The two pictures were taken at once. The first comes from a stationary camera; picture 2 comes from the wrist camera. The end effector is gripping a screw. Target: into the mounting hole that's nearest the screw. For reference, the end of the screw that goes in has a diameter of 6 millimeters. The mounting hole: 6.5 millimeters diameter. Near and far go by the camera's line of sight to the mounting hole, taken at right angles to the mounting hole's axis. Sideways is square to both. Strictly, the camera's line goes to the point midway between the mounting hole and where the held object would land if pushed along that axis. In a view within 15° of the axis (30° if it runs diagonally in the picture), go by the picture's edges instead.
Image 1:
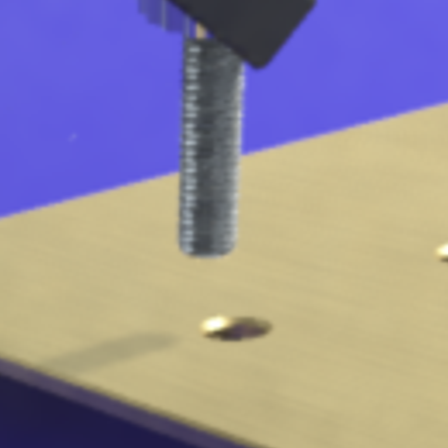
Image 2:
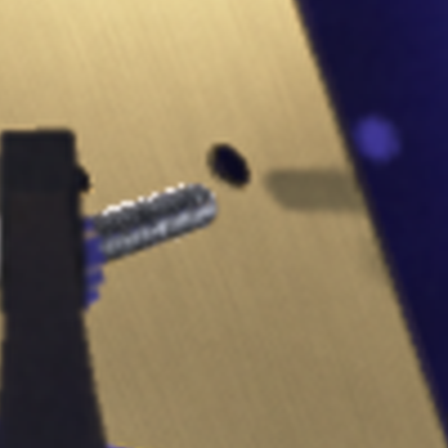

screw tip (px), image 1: (206, 246)
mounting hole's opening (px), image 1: (235, 328)
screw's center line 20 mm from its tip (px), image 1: (213, 60)
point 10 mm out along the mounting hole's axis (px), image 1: (231, 232)
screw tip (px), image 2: (200, 204)
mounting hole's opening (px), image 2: (228, 168)
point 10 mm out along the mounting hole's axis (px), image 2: (179, 201)
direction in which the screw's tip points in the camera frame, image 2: [0.66, -0.19, 0.73]
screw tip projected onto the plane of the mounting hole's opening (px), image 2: (243, 174)
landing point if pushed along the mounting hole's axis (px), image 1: (211, 332)
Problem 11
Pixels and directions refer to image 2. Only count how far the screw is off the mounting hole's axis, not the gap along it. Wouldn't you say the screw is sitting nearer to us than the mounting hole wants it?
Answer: Yes
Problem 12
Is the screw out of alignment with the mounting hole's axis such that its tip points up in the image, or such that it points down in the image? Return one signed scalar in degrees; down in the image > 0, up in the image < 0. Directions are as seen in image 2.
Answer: 11
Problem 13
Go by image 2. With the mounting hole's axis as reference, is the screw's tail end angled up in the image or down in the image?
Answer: up
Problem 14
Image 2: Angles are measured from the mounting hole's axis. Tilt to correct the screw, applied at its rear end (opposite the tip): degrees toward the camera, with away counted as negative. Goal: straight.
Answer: -12°
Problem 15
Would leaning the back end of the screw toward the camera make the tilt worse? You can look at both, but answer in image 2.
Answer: Yes
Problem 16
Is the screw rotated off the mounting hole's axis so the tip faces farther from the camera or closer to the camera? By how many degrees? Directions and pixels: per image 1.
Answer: farther, 16 deg
